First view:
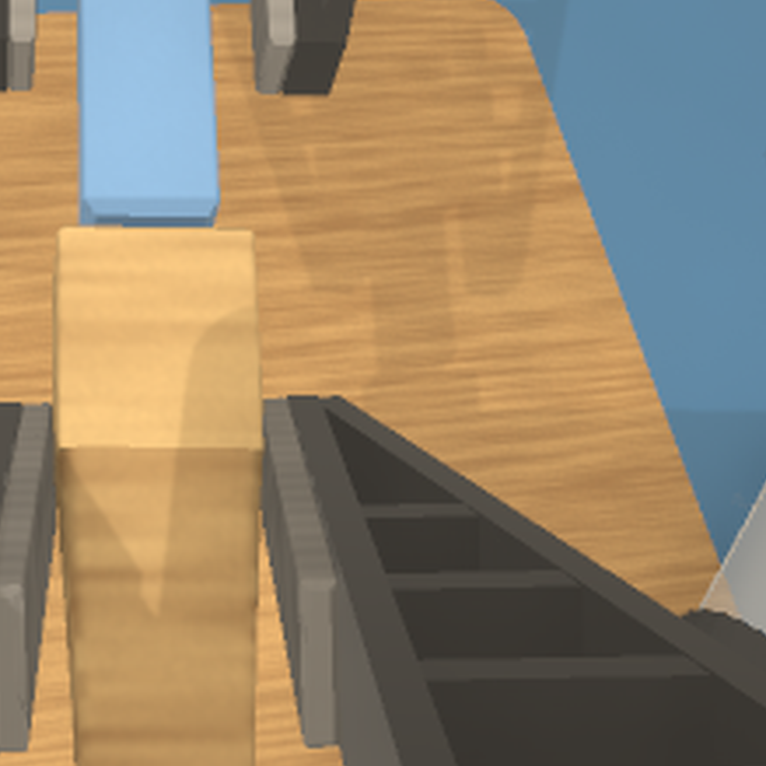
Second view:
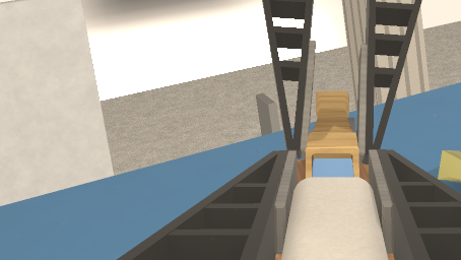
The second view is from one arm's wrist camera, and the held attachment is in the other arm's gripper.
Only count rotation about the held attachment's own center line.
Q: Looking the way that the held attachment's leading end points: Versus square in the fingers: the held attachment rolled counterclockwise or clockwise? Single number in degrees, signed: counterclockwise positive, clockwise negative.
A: -5
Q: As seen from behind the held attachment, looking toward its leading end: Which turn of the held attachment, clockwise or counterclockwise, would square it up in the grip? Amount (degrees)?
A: 5 degrees counterclockwise
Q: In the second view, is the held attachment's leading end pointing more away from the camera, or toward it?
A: toward
